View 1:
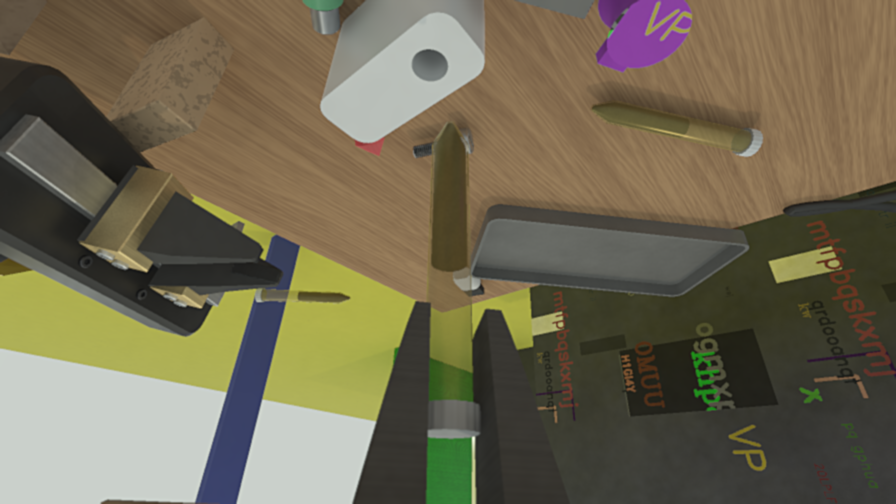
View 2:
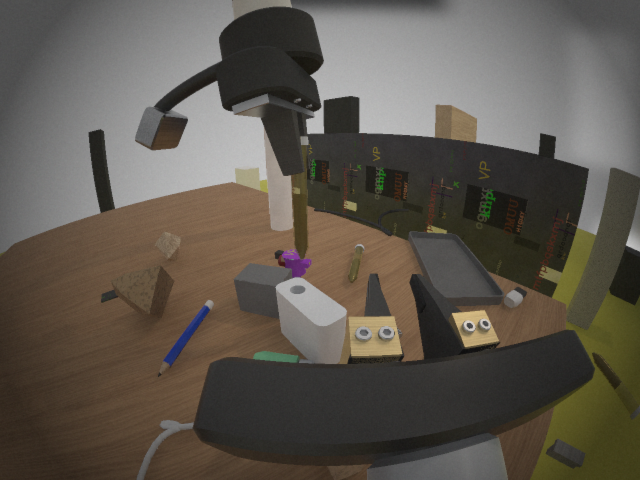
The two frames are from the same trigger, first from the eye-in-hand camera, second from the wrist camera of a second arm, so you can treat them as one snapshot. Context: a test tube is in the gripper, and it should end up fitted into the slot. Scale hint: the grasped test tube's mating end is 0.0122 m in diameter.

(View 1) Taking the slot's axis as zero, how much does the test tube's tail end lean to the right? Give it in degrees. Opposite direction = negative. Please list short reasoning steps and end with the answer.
Leading end at (450, 124)
50 mm back along its center line: (449, 247)
If it were straight, that would be at (444, 247)
The difference has a component of 5.1 px to the right
At about 3.46 px/mm, that's 5.1 / 3.46 = 1.5 mm
Its tail end leans asin(1.5 / 50) = 2° that way, so its leading end points to the left
Answer: 2

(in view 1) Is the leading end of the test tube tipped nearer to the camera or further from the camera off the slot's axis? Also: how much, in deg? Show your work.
Leading end at (450, 124)
50 mm back along its center line: (449, 247)
If it were straight, that would be at (444, 247)
The difference has a component of 0.5 px nearer to the camera
At about 1.77 px/mm, that's 0.5 / 1.77 = 0.3 mm
Its tail end leans asin(0.3 / 50) = 0° that way
Answer: 0 degrees

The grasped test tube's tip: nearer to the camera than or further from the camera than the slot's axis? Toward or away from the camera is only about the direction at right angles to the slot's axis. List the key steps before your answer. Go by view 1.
View 1: leading end at (450, 124), slot at (429, 65)
View 2: leading end at (302, 259), slot at (297, 289)
Let g be the gap along the axis, d the offset away from view 1's camera, and s the offset to the right in view 1
s ≈ 8.8 mm
In view 1 it looks 17.7 mm out along the axis: 0.6 g + 0.8 d - 0.03 s = 17.7
In view 2 it looks 25.4 mm out along the axis: 0.82 g - 0.12 d + 0.56 s = 25.4
Solving: g = 25.5 mm, d = 3.4 mm
Answer: further
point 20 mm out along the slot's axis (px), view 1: (426, 103)
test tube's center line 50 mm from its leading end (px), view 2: (299, 201)
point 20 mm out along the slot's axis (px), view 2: (296, 269)
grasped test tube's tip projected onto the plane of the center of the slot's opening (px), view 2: (303, 284)
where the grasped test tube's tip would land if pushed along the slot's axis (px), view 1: (452, 76)

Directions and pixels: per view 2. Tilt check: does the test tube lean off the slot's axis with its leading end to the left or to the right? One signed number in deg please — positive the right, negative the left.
0

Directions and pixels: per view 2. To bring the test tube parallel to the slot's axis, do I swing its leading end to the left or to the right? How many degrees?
0 degrees

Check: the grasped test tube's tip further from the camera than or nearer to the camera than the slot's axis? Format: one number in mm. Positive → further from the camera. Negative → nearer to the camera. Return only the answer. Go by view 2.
8.0

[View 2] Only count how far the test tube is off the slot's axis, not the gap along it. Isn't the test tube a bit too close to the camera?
No
